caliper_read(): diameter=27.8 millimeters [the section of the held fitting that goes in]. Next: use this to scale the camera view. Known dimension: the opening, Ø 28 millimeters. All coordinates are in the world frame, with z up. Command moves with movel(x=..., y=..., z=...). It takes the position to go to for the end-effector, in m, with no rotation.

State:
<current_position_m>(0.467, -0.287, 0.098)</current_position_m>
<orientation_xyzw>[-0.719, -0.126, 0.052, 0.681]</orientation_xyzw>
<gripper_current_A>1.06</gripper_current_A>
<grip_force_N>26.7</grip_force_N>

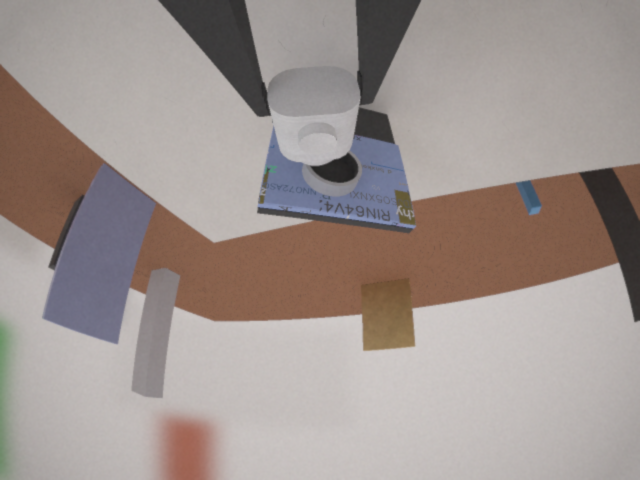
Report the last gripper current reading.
1.06 A
